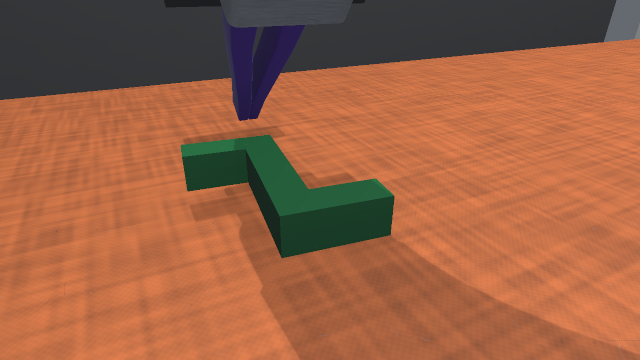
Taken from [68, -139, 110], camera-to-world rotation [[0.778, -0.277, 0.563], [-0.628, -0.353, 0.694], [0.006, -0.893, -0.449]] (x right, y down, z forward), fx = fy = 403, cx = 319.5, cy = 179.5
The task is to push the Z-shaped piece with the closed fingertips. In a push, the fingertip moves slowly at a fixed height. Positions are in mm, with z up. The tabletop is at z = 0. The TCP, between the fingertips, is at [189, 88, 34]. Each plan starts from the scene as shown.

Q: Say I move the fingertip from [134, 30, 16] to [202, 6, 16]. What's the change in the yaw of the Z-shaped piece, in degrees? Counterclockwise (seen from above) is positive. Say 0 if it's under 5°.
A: 20

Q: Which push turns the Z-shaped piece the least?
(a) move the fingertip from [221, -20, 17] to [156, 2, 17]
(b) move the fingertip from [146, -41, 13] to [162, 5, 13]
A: (b)

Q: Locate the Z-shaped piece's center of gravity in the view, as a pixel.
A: [274, 185]

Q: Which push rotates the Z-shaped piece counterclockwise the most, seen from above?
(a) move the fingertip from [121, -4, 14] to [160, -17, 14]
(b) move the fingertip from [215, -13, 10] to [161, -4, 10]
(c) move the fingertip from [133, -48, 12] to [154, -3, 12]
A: (a)

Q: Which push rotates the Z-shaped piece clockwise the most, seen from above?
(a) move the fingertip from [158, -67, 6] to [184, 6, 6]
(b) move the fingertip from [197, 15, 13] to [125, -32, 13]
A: (b)

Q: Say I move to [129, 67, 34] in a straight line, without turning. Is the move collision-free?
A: Yes.

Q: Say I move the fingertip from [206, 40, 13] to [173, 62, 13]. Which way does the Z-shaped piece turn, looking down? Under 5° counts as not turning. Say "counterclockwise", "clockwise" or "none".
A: counterclockwise

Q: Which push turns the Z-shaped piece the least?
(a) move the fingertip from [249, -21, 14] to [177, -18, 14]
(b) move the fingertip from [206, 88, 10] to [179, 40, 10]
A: (b)

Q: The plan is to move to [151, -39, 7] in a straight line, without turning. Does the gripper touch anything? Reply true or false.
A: true
